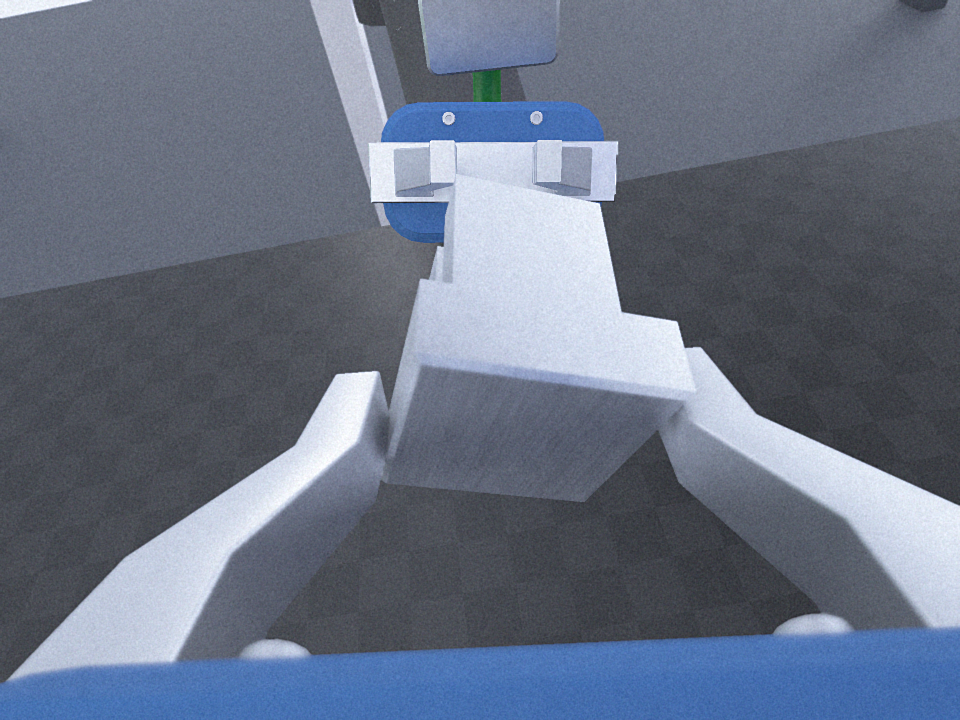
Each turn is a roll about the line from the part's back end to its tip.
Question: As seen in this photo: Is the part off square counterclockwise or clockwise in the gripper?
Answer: Clockwise
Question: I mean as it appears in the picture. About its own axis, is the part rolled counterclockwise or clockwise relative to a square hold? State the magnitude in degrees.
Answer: Clockwise, 19.4 deg
